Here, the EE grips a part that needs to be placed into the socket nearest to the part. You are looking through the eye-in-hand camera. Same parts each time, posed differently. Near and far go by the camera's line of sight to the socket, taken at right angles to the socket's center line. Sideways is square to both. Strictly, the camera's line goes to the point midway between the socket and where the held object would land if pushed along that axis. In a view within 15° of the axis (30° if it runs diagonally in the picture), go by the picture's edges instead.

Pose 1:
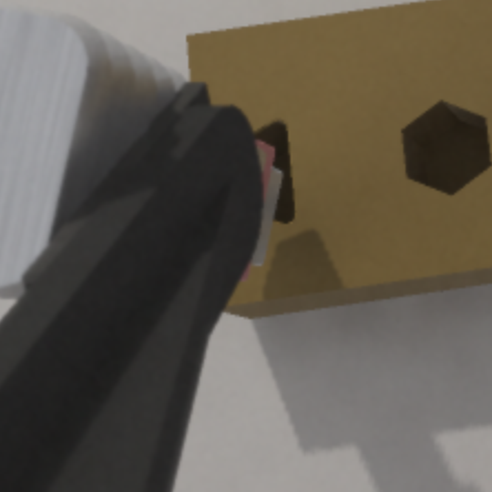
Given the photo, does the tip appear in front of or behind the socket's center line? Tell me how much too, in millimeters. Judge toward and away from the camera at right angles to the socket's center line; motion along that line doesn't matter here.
in front, 3.4 mm
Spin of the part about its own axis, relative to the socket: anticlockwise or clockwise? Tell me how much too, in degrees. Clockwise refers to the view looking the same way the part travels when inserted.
clockwise, 19°
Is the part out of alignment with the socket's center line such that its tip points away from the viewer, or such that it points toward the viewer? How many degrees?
away, 8°
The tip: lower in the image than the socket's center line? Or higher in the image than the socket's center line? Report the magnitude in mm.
lower, 5.4 mm
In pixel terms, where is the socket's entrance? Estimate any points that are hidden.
[265, 174]
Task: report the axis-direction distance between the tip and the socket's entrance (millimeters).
5.1 mm

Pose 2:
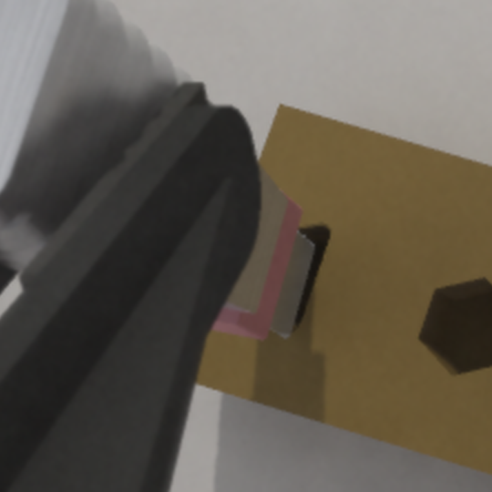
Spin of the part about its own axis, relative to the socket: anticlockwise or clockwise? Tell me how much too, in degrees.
anticlockwise, 6°
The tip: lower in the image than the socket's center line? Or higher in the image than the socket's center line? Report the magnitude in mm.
lower, 2.1 mm
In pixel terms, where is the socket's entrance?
[289, 272]
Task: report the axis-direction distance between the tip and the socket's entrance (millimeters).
0.6 mm

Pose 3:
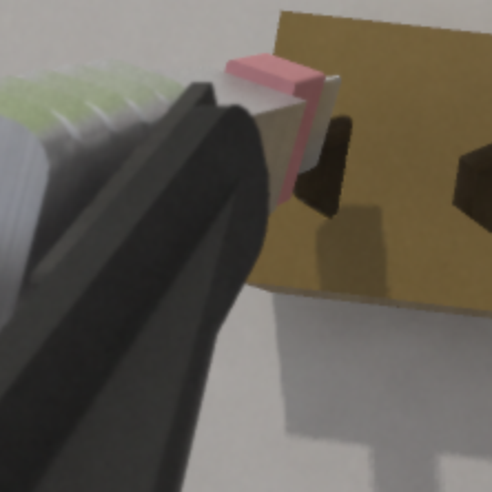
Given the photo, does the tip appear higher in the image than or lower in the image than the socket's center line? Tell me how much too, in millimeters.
higher, 4.5 mm
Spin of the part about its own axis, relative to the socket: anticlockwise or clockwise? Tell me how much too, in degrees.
clockwise, 13°
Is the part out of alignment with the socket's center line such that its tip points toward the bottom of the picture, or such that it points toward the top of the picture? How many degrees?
up, 20°
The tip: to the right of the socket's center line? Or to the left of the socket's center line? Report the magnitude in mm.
right, 1.5 mm
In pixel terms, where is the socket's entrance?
[320, 164]
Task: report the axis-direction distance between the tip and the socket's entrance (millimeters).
9.4 mm

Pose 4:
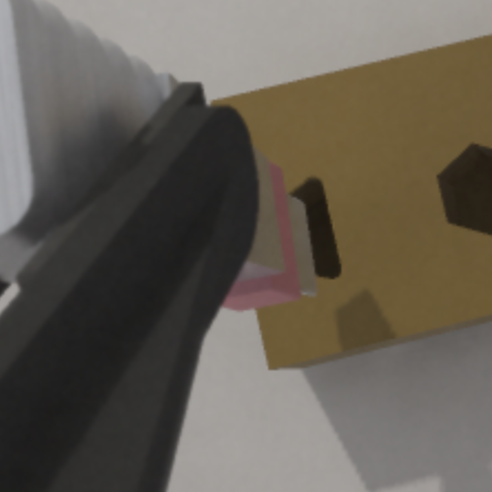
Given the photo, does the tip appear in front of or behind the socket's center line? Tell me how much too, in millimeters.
in front, 1.7 mm
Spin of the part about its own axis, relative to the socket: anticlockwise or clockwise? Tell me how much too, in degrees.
clockwise, 3°
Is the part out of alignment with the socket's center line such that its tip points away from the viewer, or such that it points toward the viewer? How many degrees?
toward, 3°
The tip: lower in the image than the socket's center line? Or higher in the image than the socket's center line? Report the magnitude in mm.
lower, 3.1 mm
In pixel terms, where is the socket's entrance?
[307, 232]
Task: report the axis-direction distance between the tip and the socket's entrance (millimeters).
9.5 mm

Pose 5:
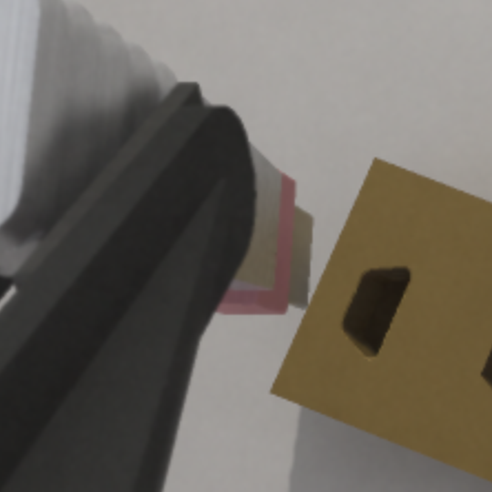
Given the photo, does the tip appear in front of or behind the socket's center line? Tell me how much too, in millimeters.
behind, 4.2 mm
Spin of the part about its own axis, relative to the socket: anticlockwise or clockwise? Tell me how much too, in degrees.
anticlockwise, 21°
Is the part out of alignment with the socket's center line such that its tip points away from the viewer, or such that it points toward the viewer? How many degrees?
0°
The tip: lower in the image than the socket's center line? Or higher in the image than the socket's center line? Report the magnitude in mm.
higher, 0.9 mm
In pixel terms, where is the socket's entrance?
[373, 307]
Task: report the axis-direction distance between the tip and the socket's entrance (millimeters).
27.0 mm
